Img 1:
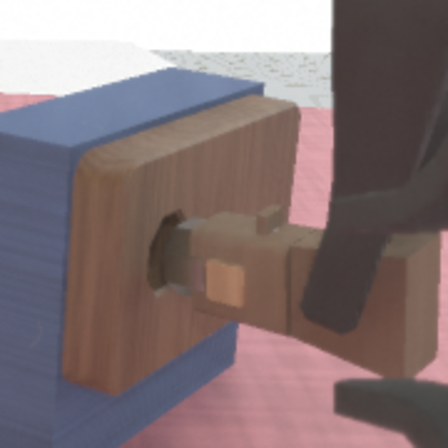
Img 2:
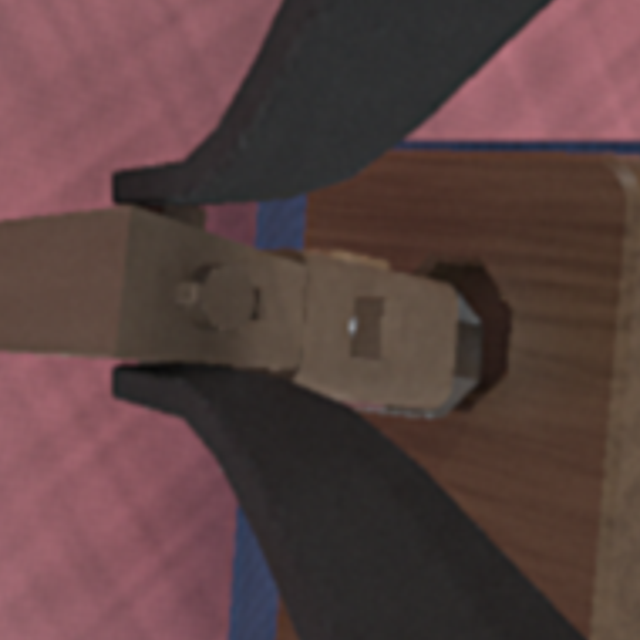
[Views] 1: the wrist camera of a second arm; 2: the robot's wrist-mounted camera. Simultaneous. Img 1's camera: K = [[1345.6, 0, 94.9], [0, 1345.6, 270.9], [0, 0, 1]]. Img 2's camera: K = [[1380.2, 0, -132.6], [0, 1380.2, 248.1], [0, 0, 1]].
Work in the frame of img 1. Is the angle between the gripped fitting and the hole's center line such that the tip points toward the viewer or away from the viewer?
Away
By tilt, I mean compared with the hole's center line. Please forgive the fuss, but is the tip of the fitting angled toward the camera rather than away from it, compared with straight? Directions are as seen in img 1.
No
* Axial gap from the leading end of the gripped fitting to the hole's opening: 2 mm
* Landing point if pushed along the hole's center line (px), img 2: (443, 351)
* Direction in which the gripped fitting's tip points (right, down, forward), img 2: [0.88, 0.16, 0.44]
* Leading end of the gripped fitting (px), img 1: (183, 255)
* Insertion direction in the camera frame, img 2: [0.92, 0.02, 0.38]
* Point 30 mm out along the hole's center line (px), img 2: (214, 331)
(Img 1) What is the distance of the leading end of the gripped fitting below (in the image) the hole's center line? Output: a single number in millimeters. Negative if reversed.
0
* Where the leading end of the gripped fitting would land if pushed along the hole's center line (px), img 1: (173, 252)
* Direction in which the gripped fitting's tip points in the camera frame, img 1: [-0.78, -0.20, 0.60]
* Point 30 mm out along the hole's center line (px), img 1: (315, 289)
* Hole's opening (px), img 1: (168, 253)
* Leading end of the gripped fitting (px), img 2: (428, 351)
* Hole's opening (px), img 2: (448, 331)
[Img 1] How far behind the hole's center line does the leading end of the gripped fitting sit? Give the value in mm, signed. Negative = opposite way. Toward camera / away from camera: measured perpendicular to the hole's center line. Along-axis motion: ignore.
2
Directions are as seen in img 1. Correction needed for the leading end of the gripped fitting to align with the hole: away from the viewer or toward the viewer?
Toward
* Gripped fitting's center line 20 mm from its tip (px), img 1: (273, 275)
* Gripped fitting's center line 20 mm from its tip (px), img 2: (287, 326)
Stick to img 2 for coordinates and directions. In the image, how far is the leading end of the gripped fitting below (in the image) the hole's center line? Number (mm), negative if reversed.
2
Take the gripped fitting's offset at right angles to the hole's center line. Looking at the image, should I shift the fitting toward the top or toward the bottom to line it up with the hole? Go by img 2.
Shift it toward the top of the image.
